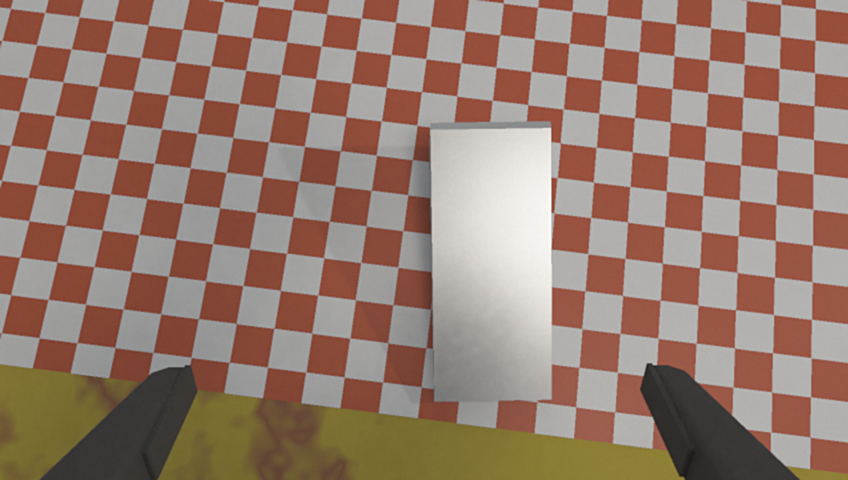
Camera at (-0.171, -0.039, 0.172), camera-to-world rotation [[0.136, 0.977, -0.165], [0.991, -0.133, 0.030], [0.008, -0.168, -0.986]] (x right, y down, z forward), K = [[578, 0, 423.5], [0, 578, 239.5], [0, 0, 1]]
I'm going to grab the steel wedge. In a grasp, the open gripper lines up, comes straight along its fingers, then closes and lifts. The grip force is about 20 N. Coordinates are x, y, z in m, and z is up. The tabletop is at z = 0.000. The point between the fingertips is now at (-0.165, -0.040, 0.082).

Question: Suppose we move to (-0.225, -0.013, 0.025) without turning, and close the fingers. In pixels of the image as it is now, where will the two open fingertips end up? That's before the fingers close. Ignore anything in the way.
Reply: (360, 120) and (613, 120)

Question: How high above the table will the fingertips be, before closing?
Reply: 0.025 m

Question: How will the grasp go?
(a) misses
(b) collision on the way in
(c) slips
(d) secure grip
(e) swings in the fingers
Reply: a
